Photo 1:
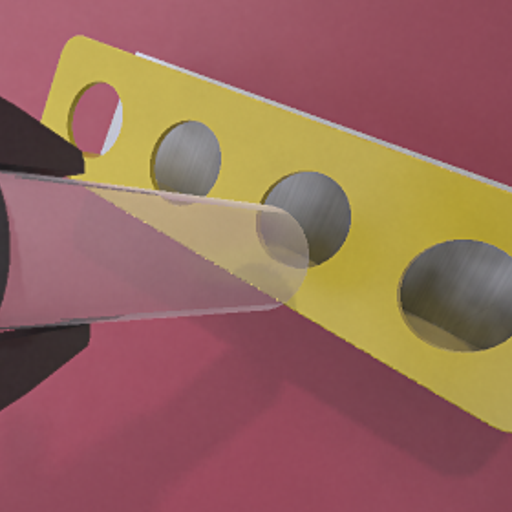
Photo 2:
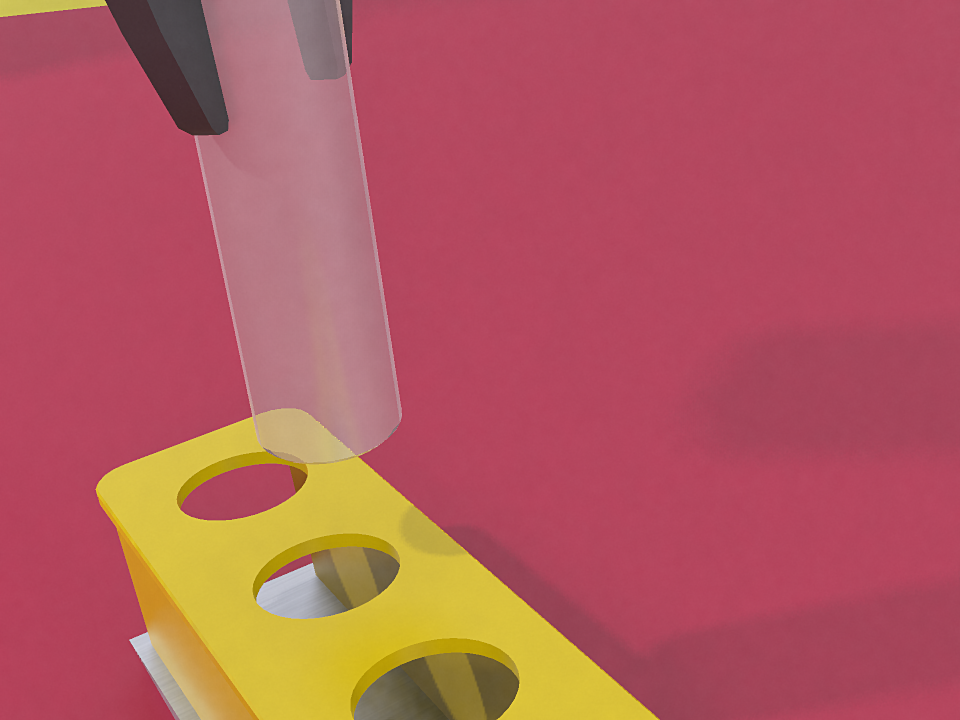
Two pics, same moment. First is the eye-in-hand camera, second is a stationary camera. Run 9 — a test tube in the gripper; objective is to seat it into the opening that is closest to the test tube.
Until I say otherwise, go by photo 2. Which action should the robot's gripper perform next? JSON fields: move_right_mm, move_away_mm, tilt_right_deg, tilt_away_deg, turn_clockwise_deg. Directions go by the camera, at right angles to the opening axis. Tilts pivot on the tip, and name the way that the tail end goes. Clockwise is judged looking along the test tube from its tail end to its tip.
{"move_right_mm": -5.4, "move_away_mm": -6.4, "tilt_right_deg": -2, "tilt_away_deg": 5, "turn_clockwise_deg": 0}
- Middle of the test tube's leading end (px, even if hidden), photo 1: (261, 258)
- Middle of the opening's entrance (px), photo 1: (300, 220)
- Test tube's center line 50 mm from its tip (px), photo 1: (80, 253)
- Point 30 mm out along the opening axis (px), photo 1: (235, 215)
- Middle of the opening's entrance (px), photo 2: (326, 574)
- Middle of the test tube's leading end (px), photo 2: (330, 427)
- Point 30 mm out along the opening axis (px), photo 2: (283, 396)
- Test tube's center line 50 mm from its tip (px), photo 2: (272, 107)
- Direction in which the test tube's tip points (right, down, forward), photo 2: [0.10, 0.86, 0.49]
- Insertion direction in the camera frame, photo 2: [0.16, 0.89, 0.42]
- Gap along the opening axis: 20.5 mm
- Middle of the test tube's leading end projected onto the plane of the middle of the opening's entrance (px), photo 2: (356, 544)
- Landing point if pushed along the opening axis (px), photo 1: (303, 256)
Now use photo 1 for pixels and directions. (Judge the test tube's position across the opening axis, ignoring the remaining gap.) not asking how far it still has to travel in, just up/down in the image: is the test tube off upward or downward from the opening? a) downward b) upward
a
